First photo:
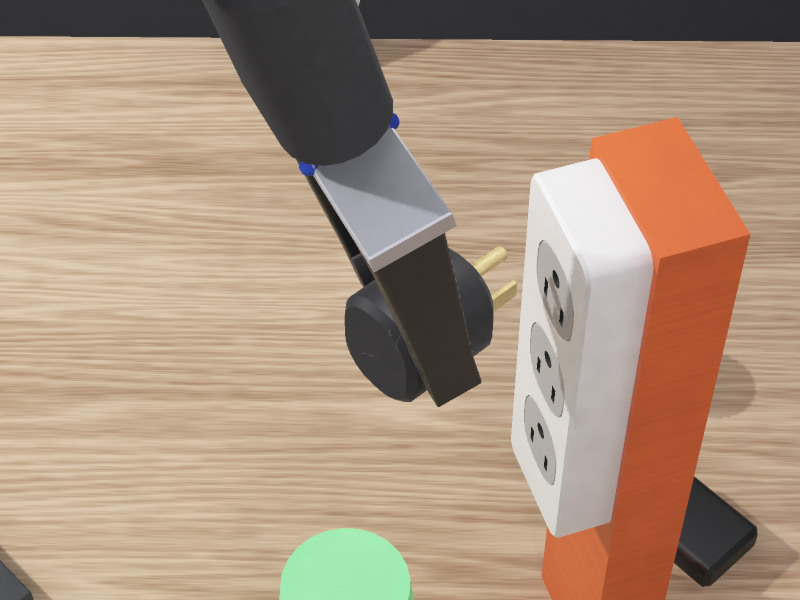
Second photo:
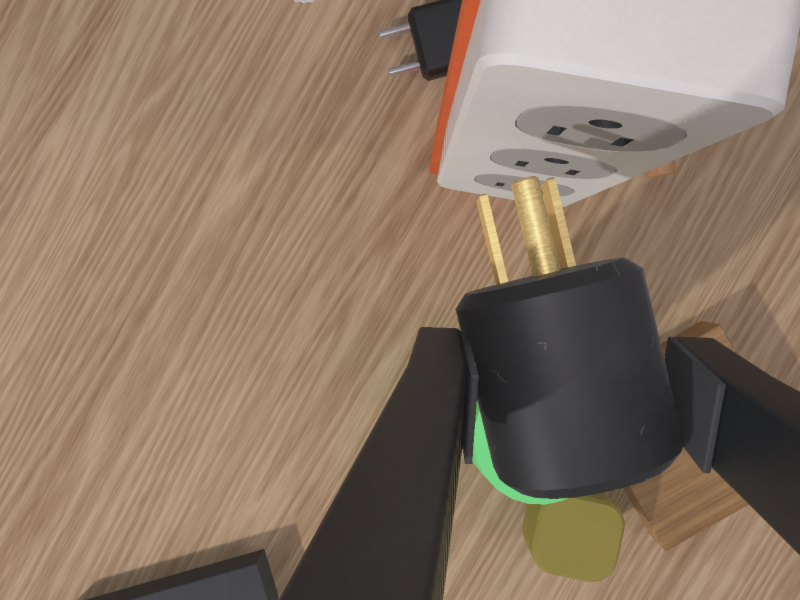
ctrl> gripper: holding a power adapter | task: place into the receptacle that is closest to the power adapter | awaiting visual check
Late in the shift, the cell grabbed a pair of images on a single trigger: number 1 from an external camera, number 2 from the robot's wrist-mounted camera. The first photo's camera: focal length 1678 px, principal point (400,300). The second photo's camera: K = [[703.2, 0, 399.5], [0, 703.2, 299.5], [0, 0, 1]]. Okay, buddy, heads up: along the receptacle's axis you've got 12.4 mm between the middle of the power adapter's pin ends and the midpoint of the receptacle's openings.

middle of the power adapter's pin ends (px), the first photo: (502,264)
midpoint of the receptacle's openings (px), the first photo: (554,291)
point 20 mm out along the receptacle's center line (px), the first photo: (493,308)
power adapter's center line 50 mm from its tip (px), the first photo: (380,350)
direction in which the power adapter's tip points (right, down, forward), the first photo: [0.75, -0.51, 0.43]
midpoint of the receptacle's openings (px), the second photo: (596,131)
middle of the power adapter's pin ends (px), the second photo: (518,183)
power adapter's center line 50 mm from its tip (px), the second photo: (582,453)
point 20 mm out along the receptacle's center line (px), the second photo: (576,238)
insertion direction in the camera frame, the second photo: [0.17, -0.98, -0.04]
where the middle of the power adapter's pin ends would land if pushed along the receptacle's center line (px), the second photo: (530,115)
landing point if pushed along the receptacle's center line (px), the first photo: (540,254)

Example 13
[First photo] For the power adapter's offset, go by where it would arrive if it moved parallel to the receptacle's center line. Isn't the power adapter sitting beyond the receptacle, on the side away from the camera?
Yes

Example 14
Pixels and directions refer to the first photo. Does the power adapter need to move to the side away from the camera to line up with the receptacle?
No

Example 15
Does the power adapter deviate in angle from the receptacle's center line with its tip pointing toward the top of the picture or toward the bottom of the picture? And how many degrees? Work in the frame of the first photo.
up, 17.8°

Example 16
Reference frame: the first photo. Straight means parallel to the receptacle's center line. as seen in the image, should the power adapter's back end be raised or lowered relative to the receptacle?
it should be raised.

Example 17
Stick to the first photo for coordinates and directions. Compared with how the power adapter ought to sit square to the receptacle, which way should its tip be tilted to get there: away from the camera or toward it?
Toward it

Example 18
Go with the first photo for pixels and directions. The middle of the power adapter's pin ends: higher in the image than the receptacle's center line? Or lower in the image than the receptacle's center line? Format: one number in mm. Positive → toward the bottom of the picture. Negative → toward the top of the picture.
-12.1

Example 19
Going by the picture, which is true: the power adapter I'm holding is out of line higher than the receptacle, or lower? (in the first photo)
higher
